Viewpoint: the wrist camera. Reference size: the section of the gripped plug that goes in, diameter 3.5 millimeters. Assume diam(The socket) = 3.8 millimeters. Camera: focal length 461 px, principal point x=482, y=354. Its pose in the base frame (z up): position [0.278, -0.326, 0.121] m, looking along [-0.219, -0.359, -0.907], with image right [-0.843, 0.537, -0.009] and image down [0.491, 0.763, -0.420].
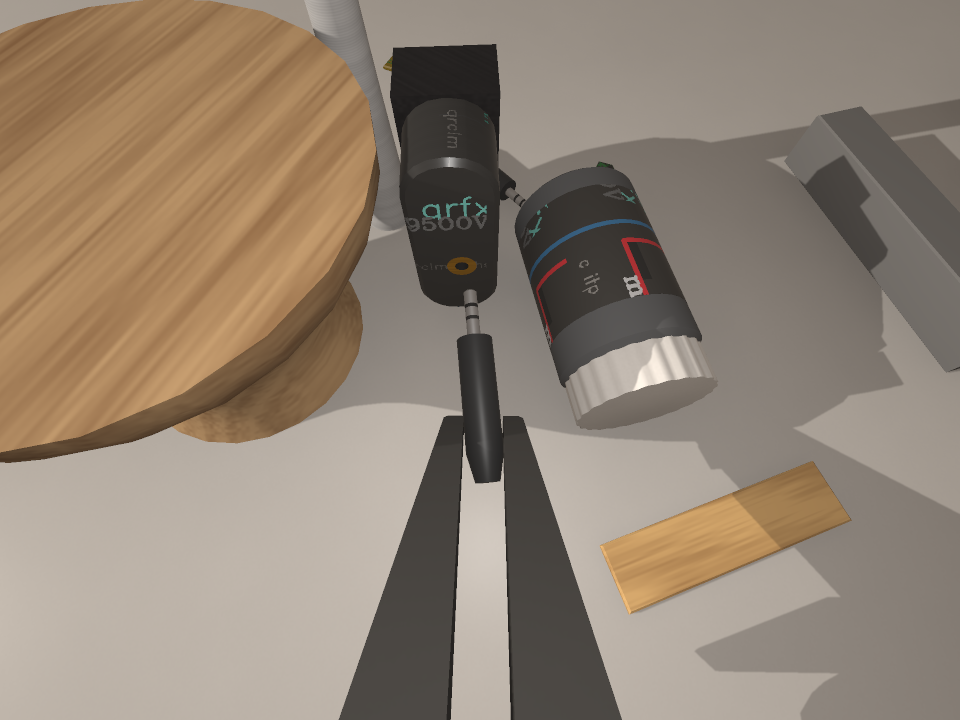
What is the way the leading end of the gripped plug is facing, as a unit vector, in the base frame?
[-0.45, -0.88, 0.13]

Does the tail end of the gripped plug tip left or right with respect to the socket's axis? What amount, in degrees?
3.2 degrees right

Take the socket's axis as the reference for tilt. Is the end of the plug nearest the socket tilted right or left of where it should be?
left

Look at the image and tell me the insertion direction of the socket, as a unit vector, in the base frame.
[-0.50, -0.86, 0.00]

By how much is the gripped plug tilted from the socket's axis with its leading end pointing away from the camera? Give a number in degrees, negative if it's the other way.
-7.3

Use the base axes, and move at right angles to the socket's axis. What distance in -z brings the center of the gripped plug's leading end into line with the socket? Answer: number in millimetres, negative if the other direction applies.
2

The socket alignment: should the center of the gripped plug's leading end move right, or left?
left

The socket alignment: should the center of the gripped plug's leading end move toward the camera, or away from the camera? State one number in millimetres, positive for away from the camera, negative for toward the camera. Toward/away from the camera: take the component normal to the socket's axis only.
2

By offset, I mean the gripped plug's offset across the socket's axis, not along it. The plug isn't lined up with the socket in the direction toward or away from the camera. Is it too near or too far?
Too near
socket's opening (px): x=461, y=266
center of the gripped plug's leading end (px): x=469, y=291
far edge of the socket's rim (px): x=462, y=270
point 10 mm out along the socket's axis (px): x=462, y=296
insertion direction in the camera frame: [-0.04, -0.91, 0.42]
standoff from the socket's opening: 9 mm
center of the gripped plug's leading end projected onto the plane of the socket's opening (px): x=468, y=262
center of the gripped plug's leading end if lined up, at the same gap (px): x=462, y=294
